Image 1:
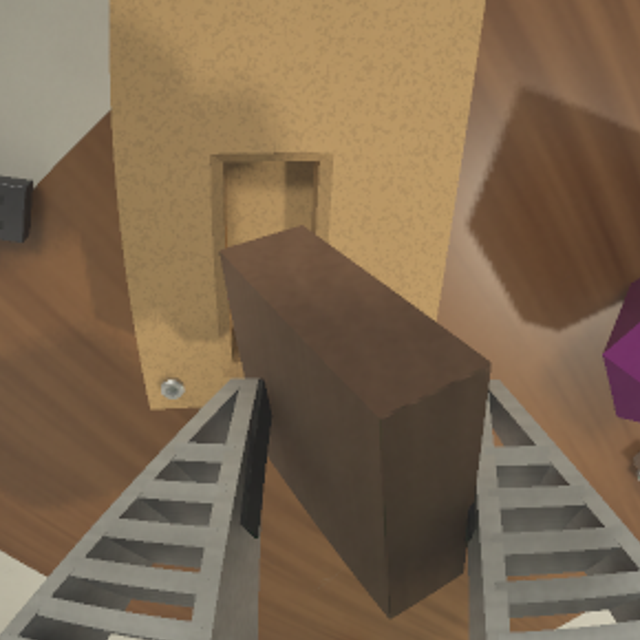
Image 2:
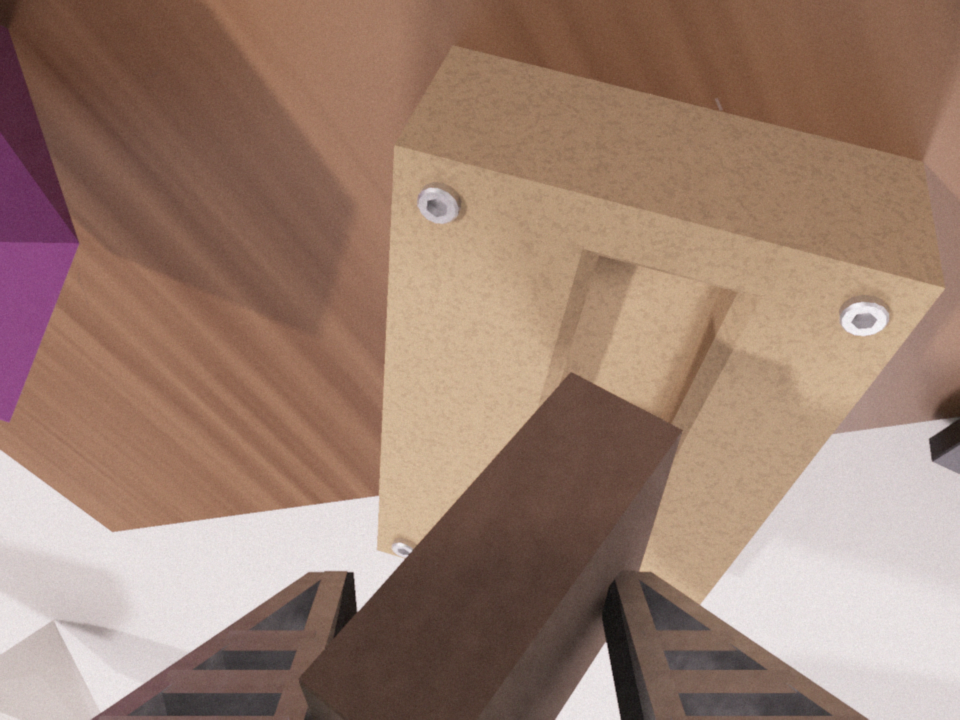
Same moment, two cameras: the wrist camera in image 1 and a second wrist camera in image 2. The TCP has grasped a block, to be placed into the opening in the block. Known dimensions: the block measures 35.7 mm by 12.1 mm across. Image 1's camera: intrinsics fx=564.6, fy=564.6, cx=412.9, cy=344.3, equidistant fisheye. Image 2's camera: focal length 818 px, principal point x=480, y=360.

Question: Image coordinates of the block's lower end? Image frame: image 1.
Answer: x=277, y=346
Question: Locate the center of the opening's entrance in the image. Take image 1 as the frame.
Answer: x=271, y=274
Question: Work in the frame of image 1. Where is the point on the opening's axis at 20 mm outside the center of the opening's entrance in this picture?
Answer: x=277, y=338
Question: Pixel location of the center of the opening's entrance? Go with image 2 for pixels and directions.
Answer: x=621, y=395
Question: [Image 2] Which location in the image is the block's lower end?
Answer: x=603, y=502
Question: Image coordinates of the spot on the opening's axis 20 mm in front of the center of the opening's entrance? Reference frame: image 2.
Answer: x=596, y=528
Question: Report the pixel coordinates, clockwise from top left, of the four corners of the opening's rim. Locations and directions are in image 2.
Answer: x=596, y=266, x=737, y=304, x=640, y=492, x=536, y=462
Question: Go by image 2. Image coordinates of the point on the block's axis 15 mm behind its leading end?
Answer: x=528, y=604
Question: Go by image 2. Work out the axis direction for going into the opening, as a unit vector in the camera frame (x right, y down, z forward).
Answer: [0.25, -0.72, 0.65]
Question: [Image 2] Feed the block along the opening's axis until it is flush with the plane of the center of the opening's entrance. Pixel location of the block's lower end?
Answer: x=626, y=382
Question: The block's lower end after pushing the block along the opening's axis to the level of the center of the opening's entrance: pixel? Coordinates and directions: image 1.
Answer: x=271, y=288
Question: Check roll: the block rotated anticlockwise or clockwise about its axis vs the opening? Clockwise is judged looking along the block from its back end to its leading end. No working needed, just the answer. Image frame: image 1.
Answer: Anticlockwise
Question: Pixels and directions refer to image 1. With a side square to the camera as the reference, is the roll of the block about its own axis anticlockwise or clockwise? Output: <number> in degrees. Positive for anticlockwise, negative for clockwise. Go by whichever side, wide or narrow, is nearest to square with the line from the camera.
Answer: -26
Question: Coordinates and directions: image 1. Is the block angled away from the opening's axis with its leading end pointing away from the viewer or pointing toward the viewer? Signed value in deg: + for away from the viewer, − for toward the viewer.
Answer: 0
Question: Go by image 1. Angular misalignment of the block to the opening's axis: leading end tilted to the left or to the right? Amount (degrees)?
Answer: 21° left
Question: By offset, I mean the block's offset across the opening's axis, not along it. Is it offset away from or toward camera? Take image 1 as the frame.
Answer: Away
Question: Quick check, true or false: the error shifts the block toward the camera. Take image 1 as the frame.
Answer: False
